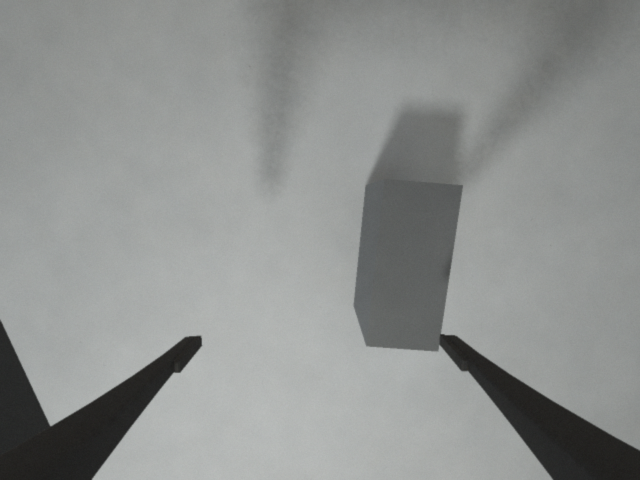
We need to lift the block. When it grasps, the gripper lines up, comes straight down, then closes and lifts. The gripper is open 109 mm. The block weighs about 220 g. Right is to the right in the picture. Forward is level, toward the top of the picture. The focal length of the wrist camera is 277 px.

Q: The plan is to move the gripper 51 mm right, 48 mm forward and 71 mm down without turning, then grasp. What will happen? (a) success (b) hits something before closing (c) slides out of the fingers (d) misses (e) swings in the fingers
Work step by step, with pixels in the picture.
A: Open fingertips: (315, 222) and (473, 222)
Their height above the table: 18 mm
Way in: clear.
The fingers overlap it by 43 mm from their tips.
Width at the pads: 41 mm
Once gripped, the pads press on it head-on.
Weight: about 220 g
Center of mass: (397, 257), 22 mm horizontally from the middle of where it's gripped
The pads can hold that.
Answer: a
